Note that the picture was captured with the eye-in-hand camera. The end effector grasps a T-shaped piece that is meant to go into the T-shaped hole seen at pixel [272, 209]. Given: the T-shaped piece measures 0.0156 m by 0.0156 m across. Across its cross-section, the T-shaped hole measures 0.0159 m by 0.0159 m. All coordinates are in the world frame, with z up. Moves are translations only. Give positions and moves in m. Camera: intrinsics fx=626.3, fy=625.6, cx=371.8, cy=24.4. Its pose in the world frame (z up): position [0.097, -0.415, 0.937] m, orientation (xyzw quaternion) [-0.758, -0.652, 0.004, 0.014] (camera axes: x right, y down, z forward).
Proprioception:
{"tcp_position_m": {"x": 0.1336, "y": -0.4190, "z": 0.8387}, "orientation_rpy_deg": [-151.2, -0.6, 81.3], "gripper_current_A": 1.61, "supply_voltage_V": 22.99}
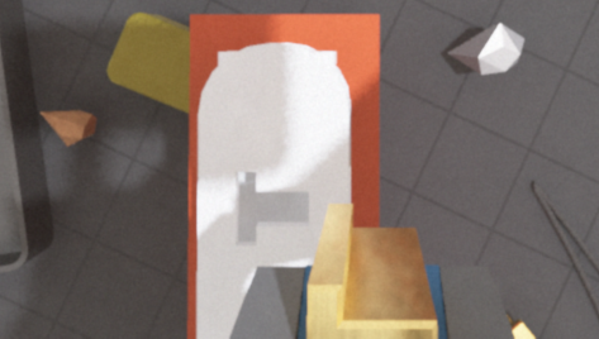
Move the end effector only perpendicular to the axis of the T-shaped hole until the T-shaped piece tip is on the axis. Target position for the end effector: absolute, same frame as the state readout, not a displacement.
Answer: {"x": 0.1295, "y": -0.4399, "z": 0.8387}
